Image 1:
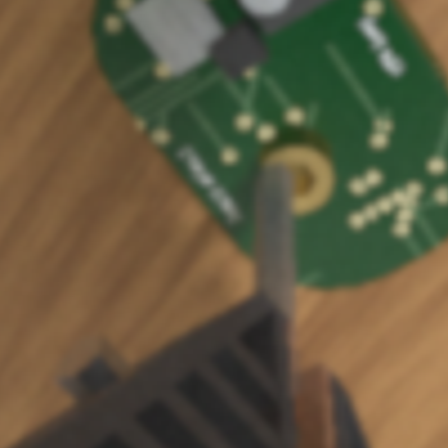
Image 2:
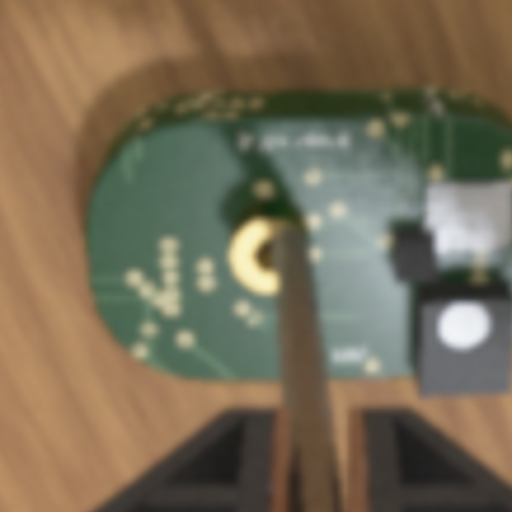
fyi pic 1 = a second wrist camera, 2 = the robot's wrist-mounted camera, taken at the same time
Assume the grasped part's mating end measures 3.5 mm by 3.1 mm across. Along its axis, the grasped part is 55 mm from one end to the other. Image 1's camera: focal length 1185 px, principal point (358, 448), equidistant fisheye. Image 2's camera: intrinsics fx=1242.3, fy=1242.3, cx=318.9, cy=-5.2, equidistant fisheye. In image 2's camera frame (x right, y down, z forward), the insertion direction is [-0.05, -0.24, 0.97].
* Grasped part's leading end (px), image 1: (274, 175)
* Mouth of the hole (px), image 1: (295, 180)
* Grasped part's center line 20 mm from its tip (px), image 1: (273, 280)
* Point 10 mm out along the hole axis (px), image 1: (296, 230)
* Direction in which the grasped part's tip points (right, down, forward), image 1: [-0.06, -0.63, 0.77]
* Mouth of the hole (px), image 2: (272, 256)
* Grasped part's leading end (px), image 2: (291, 242)
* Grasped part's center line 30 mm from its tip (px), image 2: (310, 435)
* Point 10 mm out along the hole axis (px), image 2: (275, 308)
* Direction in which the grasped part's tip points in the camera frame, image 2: [-0.06, -0.26, 0.96]
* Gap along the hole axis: 0.2 mm
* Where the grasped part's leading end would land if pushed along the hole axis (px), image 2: (291, 241)
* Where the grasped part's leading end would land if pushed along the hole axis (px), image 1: (274, 174)

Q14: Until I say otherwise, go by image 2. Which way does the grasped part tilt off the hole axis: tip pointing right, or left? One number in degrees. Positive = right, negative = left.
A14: 0

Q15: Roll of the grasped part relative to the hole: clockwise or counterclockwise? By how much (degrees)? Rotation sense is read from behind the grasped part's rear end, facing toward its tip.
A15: Unclear from this view: probably between 13 degrees clockwise and 18 degrees counterclockwise. I'd look again from closer, or from another side.

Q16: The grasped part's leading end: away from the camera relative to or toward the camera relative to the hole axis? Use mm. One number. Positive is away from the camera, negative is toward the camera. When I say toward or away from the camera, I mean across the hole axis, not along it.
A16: -1.3

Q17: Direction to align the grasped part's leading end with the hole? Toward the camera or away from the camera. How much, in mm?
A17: Away, 1.3 mm
